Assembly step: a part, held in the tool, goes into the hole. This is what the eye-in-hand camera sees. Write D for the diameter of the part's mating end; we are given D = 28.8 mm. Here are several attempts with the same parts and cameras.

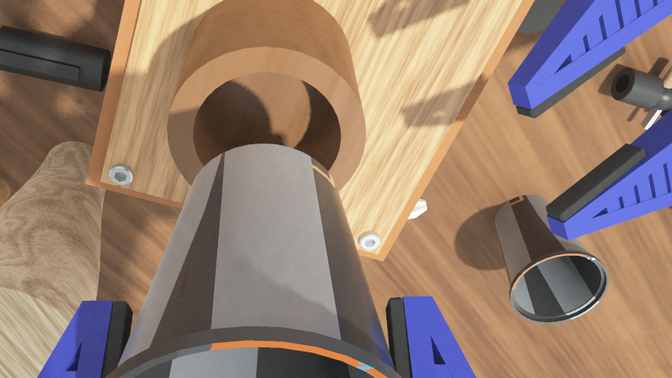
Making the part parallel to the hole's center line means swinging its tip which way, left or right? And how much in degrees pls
0°
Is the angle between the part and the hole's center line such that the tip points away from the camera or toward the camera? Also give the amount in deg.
0°
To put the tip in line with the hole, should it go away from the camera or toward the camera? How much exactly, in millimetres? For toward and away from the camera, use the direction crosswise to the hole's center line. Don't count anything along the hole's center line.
0.0 mm
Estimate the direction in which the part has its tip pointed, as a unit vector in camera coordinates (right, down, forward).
[-0.04, -0.57, 0.82]

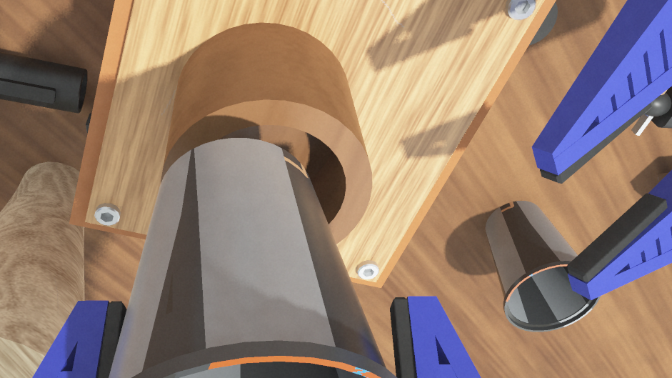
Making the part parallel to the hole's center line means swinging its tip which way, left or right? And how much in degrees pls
Right, 3°
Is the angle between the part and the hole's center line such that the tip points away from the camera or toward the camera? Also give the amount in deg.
Toward, 2°
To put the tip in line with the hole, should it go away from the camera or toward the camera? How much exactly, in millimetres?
Away, 6.6 mm
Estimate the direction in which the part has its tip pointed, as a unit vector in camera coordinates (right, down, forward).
[-0.14, -0.62, 0.77]

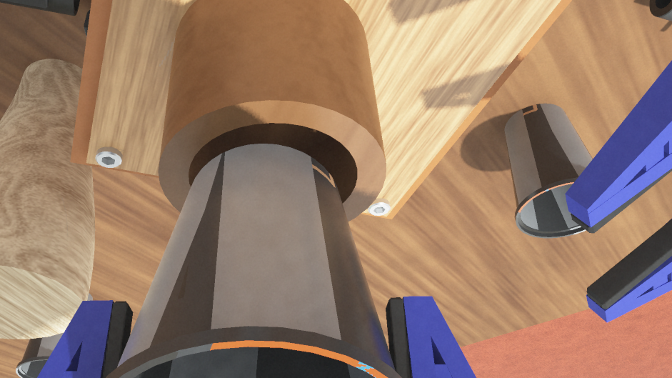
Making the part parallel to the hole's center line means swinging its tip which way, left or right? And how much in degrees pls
Left, 1°
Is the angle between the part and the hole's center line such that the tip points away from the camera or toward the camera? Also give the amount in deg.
Away, 17°
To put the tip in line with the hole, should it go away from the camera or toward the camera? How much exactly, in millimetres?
Toward, 1.0 mm
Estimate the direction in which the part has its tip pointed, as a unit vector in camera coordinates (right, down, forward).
[-0.04, -0.57, 0.82]

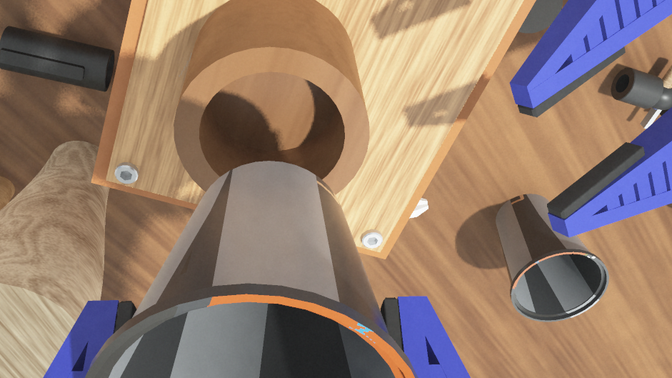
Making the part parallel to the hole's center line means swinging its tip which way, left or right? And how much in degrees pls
Left, 2°
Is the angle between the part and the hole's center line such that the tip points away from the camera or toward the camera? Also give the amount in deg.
Away, 9°
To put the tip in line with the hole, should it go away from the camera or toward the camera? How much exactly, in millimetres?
Toward, 3.6 mm
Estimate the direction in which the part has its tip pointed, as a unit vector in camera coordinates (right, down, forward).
[-0.02, -0.43, 0.90]
